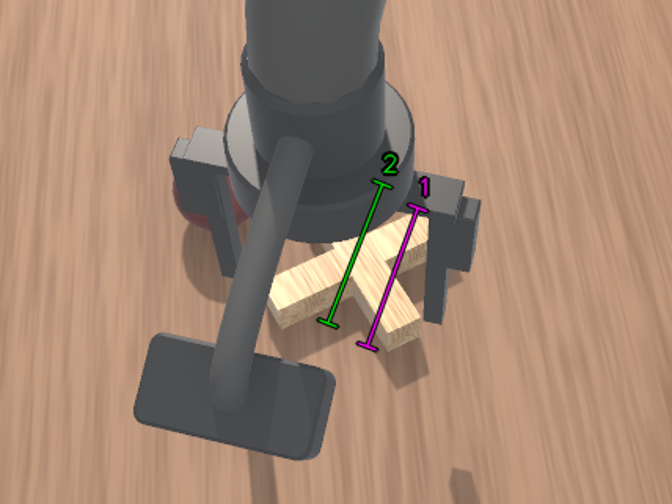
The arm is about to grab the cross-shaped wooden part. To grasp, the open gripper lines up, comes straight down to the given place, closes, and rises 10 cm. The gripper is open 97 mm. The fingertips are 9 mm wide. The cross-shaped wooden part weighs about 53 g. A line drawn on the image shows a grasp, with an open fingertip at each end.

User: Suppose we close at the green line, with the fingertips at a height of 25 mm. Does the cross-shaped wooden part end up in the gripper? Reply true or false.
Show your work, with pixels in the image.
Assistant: Open fingertips: (327, 323) and (382, 184)
Way in: clear.
Between the pads: nothing. They close 3 mm short of it.
Answer: false
